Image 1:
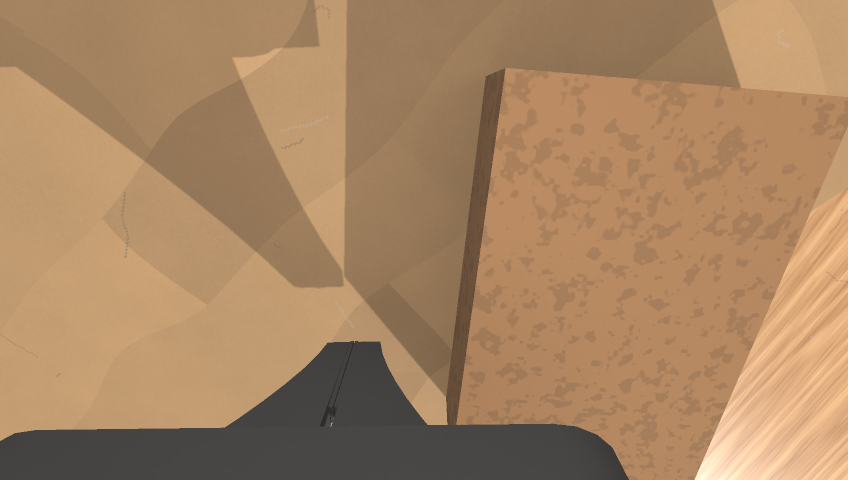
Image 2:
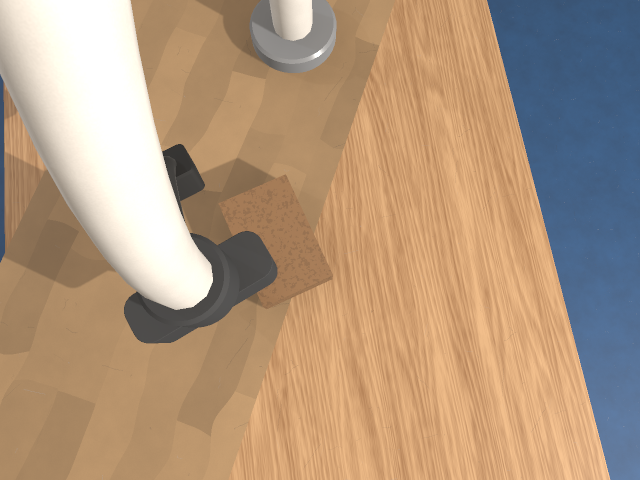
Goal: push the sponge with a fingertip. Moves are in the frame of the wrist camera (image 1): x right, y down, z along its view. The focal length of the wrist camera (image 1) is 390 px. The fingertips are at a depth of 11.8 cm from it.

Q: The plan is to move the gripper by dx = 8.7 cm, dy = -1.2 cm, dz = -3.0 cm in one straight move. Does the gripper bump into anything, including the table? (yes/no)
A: yes

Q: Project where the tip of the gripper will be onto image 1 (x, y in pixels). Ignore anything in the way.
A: (718, 330)
